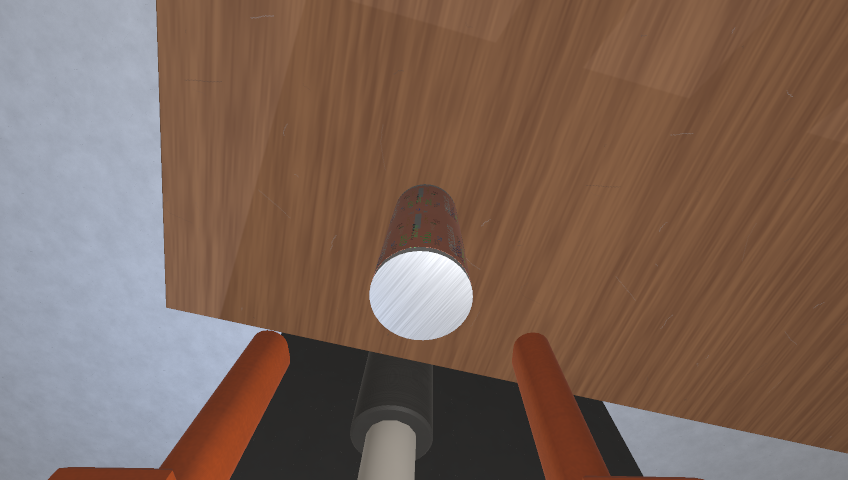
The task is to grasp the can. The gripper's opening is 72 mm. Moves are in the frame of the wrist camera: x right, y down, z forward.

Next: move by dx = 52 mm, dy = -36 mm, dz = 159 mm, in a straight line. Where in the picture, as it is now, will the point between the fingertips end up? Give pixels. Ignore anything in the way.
(482, 240)

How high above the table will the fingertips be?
38 mm

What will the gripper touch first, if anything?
The can

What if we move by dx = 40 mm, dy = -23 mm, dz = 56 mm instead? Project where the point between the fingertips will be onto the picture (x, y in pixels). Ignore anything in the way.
(490, 265)

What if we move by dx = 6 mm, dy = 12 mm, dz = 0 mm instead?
(420, 387)

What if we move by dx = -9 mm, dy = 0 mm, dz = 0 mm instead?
(373, 352)

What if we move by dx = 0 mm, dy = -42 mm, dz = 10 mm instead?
(402, 223)

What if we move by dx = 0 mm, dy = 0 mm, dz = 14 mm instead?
(402, 339)

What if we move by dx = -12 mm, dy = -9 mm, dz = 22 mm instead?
(372, 309)

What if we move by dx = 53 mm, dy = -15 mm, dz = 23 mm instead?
(540, 295)

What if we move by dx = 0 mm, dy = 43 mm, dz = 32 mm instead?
(405, 430)
